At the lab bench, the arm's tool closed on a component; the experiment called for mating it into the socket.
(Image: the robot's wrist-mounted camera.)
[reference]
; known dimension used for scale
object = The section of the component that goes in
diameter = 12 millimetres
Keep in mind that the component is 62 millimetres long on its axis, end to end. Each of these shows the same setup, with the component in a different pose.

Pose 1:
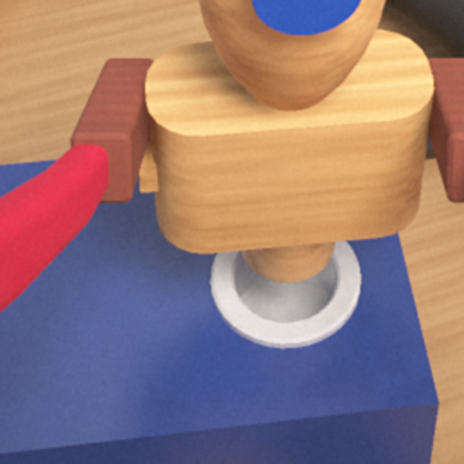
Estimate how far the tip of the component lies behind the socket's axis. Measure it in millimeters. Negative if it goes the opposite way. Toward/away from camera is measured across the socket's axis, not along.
0
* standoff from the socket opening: 6 mm

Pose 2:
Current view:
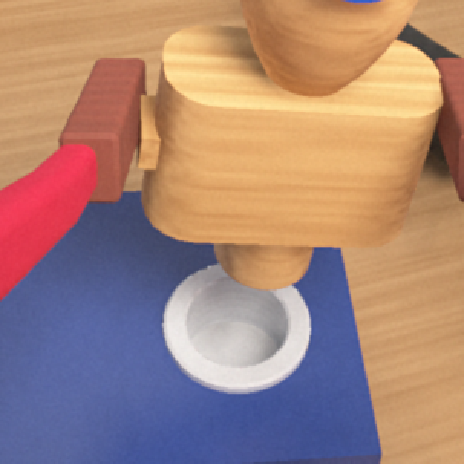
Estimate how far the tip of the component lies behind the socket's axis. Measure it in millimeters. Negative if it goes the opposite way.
-1
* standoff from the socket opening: 15 mm
